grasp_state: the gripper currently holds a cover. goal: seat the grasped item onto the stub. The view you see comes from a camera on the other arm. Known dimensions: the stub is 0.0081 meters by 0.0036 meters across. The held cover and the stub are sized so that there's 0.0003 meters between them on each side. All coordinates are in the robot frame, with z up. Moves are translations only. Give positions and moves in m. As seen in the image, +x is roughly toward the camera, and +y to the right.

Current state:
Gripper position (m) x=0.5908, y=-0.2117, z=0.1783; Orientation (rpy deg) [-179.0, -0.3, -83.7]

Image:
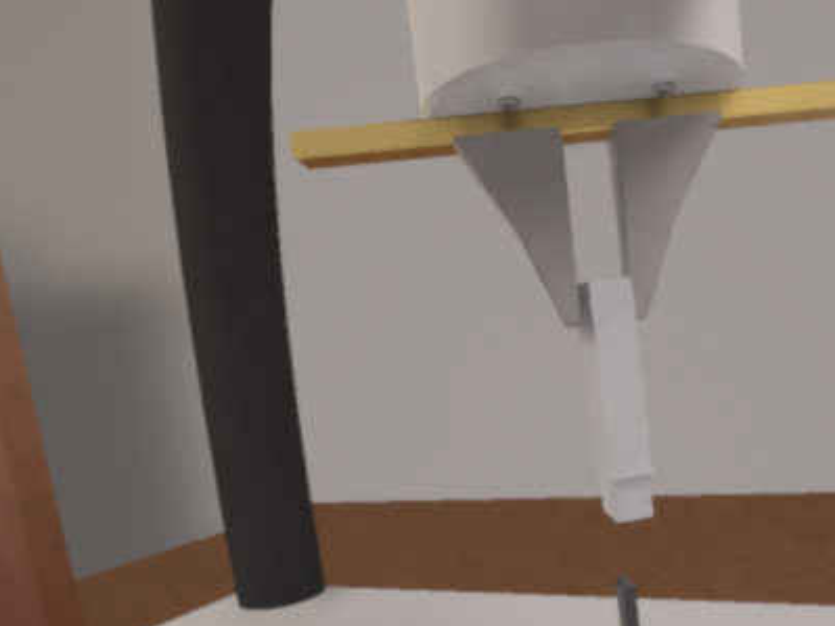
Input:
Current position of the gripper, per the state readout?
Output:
x=0.5908, y=-0.2117, z=0.1783
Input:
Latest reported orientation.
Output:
[-179.0, -0.3, -83.7]
